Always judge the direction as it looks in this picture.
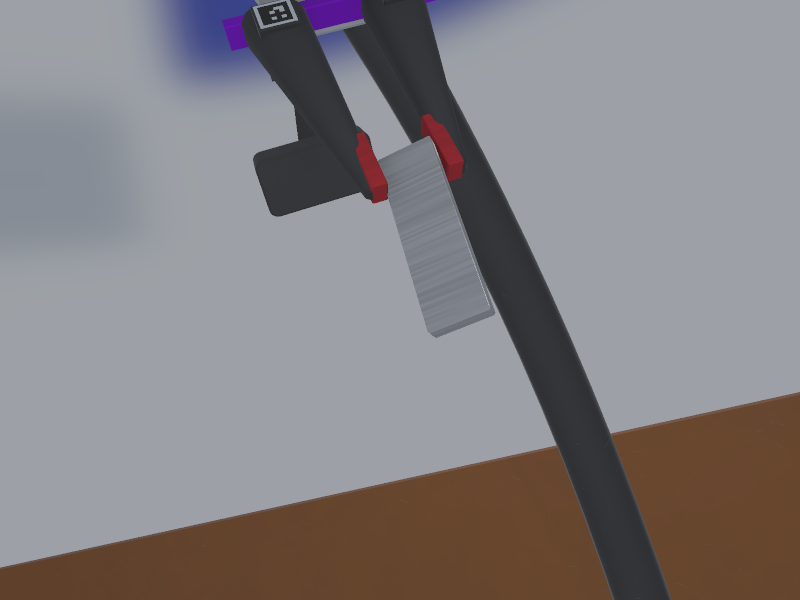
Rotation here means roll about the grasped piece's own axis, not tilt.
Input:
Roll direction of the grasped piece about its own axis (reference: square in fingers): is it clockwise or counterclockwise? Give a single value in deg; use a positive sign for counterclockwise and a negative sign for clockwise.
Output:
22
